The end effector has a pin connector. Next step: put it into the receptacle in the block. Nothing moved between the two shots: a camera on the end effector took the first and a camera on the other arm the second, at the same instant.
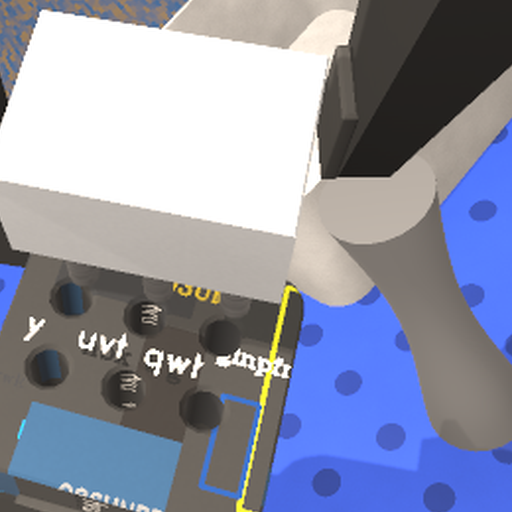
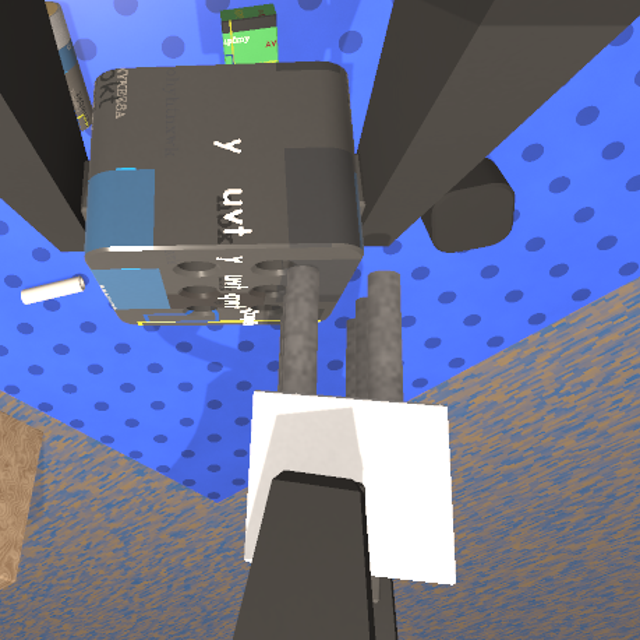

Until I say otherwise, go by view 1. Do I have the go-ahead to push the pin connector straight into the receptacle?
No. Tilt the pin connector's rear end 3° right and 4° away from the camera, pivoting on its leading end. Shift the pin connector 3.9 mm left and 16.2 mm towards the camera. Then slide it straight in.
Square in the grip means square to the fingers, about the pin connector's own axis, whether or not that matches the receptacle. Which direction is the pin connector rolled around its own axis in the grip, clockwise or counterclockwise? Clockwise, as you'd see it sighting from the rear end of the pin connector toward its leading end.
Clockwise
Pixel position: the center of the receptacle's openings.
[136, 351]
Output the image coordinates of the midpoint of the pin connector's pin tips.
[167, 254]
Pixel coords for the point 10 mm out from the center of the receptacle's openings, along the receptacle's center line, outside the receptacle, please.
[137, 324]
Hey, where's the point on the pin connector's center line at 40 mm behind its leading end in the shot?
[160, 119]
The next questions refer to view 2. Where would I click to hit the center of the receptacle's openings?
[234, 291]
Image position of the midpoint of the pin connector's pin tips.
[334, 299]
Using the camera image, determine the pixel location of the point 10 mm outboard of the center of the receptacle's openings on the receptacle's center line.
[236, 349]
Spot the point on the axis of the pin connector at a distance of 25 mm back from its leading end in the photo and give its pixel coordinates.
[332, 451]
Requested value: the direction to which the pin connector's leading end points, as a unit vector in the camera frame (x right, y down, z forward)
[0.10, -0.93, 0.36]
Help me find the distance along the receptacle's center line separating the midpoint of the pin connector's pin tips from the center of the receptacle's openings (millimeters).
1.4 mm
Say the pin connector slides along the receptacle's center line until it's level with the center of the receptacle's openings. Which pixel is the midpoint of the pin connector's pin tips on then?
[333, 291]
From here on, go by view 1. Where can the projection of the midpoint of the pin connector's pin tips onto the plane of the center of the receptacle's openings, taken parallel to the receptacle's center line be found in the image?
[167, 258]
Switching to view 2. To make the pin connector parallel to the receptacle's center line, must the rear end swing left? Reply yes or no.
No
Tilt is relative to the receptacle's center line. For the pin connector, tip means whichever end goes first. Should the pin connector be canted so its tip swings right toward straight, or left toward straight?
Left
